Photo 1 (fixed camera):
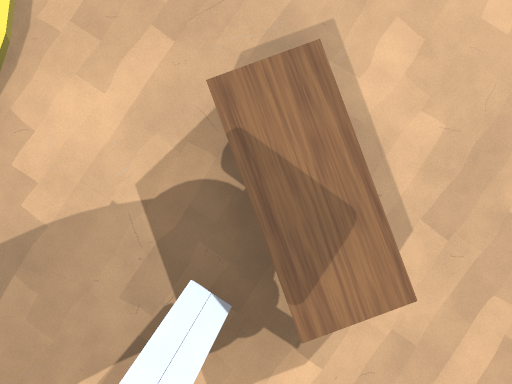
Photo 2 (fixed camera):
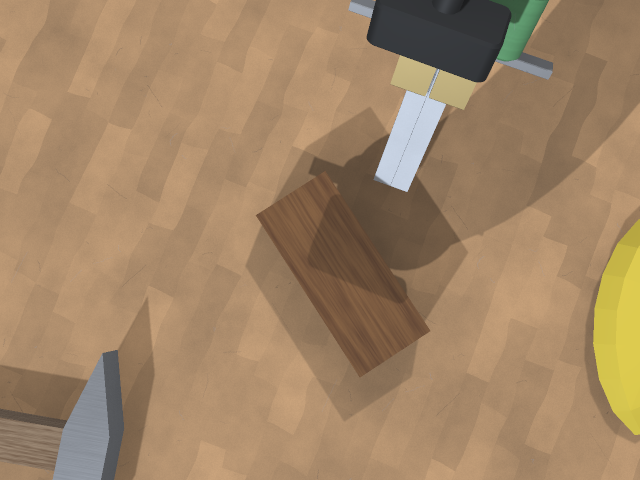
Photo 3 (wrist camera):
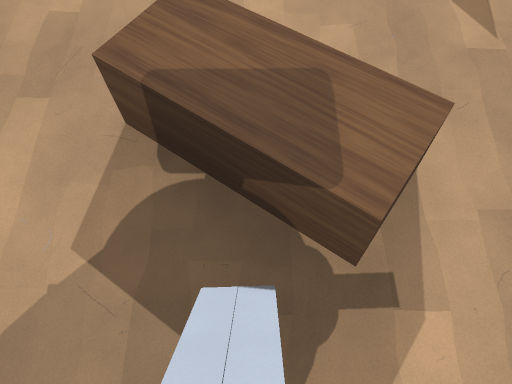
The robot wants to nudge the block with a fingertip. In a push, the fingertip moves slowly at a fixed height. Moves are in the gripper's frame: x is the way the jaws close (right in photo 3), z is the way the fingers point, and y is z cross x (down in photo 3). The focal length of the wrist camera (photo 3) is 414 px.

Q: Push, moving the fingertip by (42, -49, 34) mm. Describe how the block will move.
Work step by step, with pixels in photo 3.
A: The push goes from (239, 303) to (337, 160).
In photo 3, it goes mostly up.
The center of mass is at (263, 114). Projected to the push's height, it's at (264, 129).
The push's line passes right of the center of mass.
Pushing up, right of the center of mass, turns it counterclockwise.
Answer: It slides, and turns counterclockwise by about 30° (seen from above).
